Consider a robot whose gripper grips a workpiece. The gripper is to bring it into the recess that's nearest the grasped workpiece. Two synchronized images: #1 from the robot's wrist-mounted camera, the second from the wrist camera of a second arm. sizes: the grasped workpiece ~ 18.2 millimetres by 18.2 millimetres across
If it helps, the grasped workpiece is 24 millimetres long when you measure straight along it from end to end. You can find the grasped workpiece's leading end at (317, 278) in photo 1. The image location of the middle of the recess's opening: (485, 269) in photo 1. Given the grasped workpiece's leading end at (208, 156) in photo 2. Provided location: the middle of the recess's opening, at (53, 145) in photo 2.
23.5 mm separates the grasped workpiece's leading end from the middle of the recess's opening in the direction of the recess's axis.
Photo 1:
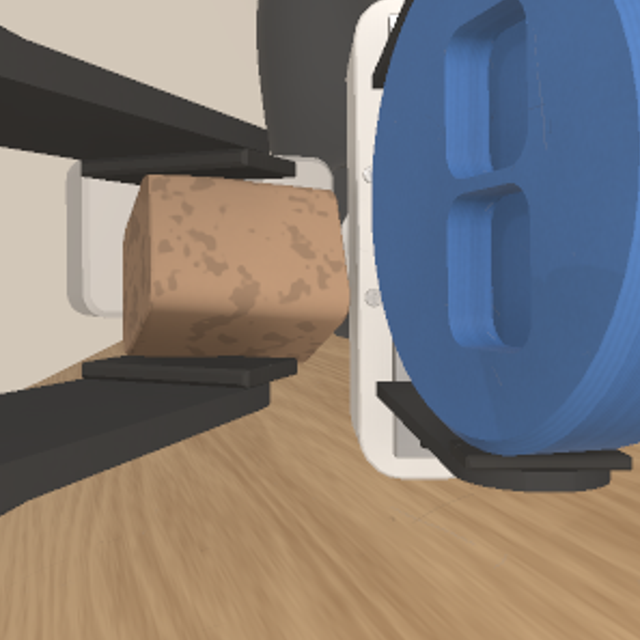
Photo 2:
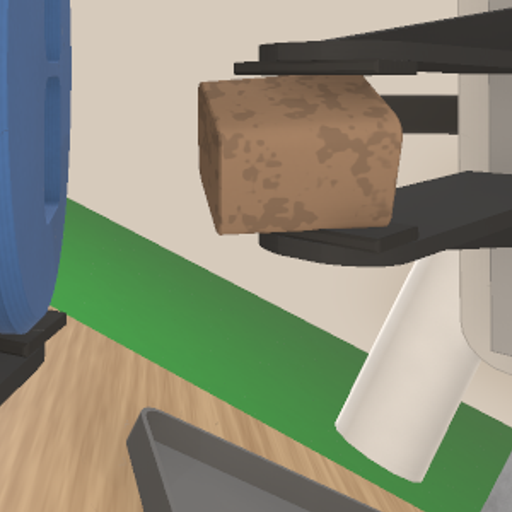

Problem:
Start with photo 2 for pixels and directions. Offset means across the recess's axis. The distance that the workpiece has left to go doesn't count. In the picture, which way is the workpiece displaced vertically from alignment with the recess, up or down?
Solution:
Down
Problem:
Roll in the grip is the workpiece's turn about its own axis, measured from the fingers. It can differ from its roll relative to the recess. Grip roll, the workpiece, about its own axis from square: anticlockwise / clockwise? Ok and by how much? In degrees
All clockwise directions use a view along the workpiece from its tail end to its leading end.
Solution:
anticlockwise, 28°
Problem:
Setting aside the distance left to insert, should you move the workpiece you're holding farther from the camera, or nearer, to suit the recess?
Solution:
Farther
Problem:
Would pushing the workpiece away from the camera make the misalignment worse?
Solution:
No
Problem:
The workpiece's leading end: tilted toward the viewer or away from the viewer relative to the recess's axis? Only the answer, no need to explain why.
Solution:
toward
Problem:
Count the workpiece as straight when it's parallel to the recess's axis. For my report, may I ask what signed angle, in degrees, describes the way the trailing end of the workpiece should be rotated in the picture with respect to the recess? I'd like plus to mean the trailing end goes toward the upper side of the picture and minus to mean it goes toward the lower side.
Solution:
-5°
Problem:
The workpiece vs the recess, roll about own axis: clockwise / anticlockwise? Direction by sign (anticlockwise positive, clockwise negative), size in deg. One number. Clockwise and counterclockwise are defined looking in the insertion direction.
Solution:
26
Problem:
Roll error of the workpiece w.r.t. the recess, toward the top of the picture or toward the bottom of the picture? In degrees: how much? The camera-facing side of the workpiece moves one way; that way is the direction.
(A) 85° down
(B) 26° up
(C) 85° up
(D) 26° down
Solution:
D
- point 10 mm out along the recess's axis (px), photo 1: (417, 269)
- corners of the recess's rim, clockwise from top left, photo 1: (446, 197), (529, 178), (532, 356), (448, 345)
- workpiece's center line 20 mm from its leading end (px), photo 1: (165, 266)
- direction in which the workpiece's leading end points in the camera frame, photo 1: [0.95, 0.07, 0.31]
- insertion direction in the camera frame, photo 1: [0.97, 0.00, 0.26]
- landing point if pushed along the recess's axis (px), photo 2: (52, 153)
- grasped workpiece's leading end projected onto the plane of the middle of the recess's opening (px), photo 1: (480, 277)
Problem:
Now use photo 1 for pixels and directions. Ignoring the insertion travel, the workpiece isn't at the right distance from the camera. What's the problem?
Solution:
It's too far from the camera.
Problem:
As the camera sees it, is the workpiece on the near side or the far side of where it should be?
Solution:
the far side
